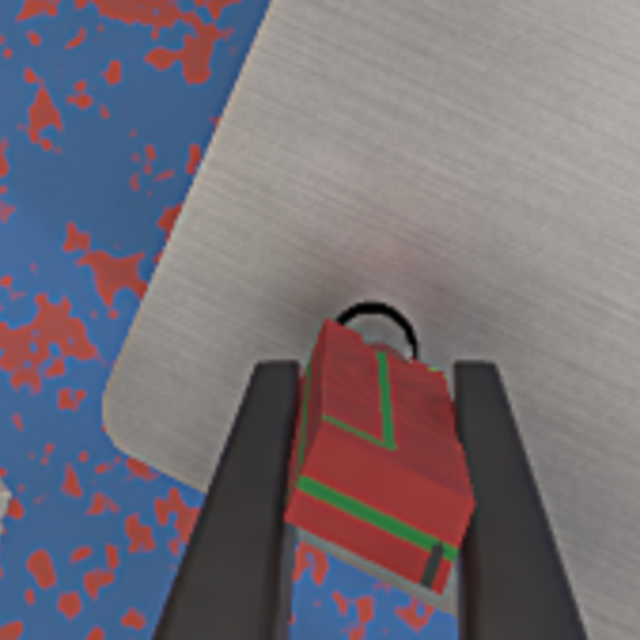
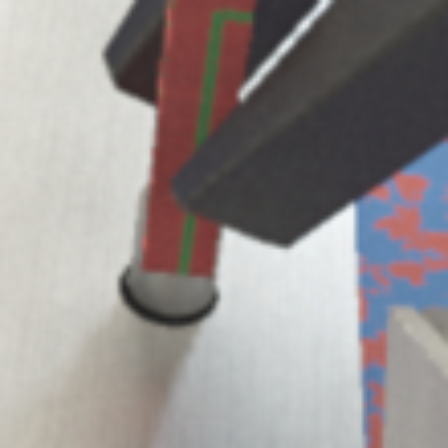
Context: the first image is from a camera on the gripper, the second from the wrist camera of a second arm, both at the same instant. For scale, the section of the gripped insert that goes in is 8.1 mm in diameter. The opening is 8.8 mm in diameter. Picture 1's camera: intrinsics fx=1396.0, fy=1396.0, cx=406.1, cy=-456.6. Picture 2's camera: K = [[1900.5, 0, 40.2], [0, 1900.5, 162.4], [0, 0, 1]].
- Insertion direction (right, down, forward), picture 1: [0.00, 0.25, 0.97]
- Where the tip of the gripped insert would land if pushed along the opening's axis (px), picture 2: [171, 289]
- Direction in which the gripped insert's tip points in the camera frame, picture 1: [-0.04, 0.27, 0.96]
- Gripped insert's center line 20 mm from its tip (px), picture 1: [375, 425]
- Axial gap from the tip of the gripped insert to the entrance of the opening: 0 mm
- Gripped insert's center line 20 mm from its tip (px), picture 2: [194, 118]
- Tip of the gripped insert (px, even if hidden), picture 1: [371, 357]
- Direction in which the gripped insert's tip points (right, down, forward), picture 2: [-0.05, 0.77, 0.63]
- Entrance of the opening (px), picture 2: [168, 290]
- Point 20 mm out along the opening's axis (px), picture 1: [365, 426]
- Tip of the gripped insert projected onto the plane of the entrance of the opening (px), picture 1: [371, 356]
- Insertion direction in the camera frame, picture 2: [-0.09, 0.75, 0.66]

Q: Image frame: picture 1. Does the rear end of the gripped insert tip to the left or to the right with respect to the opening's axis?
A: Right
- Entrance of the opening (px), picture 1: [371, 353]
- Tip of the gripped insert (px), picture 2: [171, 287]
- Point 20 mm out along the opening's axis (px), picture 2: [198, 126]

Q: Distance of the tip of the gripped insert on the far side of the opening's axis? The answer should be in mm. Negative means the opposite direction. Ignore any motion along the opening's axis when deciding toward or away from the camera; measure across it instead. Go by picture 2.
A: 0
